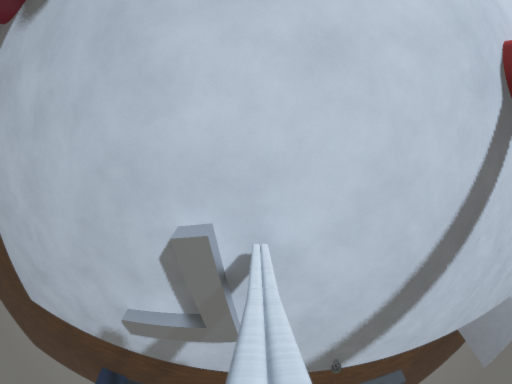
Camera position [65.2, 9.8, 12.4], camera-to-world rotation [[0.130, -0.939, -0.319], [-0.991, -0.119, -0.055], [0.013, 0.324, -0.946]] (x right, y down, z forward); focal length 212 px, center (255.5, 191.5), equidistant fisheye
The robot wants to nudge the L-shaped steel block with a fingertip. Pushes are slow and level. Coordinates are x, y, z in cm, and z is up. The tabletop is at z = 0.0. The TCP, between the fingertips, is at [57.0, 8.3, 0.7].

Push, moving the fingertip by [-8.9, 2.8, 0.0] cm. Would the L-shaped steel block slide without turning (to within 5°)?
No.

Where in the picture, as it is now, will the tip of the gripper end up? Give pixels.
[215, 324]

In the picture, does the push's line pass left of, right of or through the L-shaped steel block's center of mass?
Right of it

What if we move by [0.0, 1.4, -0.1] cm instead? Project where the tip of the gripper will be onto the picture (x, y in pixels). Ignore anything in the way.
[239, 249]

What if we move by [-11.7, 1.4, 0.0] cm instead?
[229, 340]

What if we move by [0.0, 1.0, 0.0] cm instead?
[245, 250]
